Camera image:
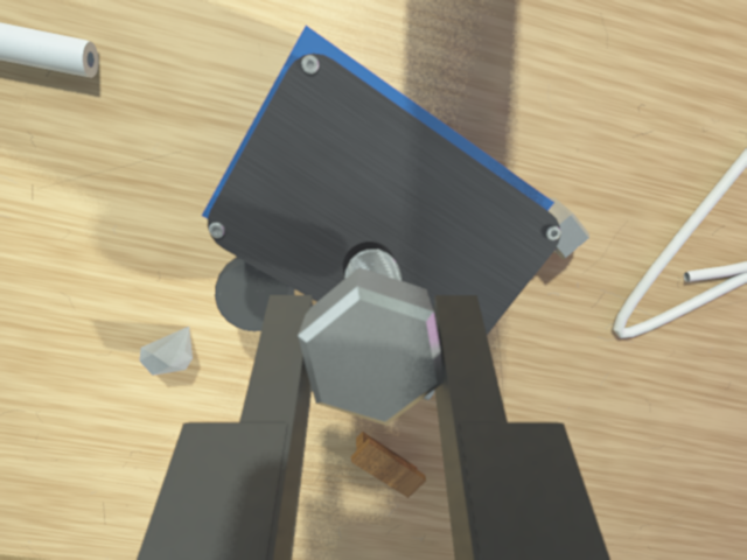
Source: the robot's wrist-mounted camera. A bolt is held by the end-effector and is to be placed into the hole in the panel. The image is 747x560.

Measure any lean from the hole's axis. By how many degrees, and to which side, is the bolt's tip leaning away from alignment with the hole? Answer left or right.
2.9 degrees, right
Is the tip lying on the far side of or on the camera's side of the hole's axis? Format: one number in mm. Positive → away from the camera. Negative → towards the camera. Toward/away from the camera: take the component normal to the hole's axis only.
-0.5
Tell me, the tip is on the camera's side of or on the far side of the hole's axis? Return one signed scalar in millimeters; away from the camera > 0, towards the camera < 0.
-0.5
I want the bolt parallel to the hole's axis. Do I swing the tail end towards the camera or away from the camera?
away
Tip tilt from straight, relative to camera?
3.5° away from the camera.
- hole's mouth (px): (369, 267)
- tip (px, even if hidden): (373, 275)
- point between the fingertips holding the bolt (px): (373, 320)
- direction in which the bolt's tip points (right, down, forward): [0.00, -0.30, 0.95]
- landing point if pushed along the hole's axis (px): (371, 265)
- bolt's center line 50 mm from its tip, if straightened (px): (383, 338)
